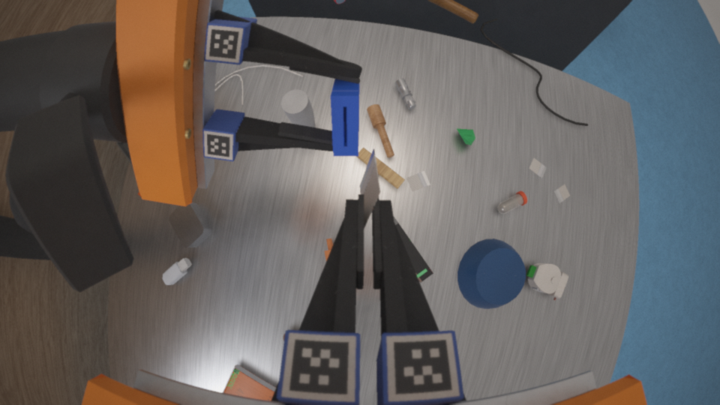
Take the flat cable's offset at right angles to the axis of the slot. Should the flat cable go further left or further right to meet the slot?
left
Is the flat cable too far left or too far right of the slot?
right
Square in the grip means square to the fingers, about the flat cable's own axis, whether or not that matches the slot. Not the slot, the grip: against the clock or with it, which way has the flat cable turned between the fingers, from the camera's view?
with
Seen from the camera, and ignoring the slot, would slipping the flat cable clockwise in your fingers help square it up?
No
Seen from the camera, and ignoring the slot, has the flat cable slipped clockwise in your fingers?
Yes
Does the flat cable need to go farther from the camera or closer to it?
Closer to the camera, by 9 mm.
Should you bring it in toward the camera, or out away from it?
In toward the camera
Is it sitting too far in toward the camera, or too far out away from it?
Too far out away from it
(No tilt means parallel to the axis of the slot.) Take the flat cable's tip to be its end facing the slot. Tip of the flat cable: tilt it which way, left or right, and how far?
3° to the right
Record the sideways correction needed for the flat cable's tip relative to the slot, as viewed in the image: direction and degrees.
Right, 3°
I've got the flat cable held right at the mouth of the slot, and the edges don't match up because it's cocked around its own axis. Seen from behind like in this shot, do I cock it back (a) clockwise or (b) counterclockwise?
b
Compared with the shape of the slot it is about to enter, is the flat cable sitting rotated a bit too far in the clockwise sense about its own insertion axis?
Yes
